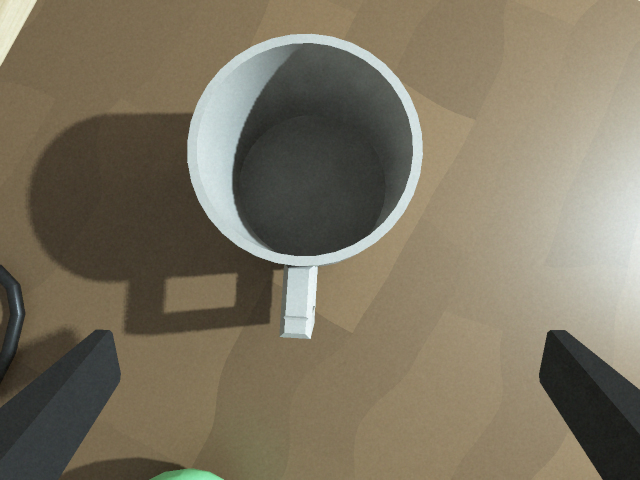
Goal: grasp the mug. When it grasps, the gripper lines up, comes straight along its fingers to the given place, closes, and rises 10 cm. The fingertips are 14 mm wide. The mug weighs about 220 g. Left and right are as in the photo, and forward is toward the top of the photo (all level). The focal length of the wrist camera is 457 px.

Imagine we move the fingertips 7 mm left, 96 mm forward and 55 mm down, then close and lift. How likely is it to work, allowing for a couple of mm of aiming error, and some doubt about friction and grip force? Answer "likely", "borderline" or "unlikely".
borderline

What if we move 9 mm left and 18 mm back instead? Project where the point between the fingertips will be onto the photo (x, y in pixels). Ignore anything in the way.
[289, 432]

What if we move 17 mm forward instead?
[328, 279]
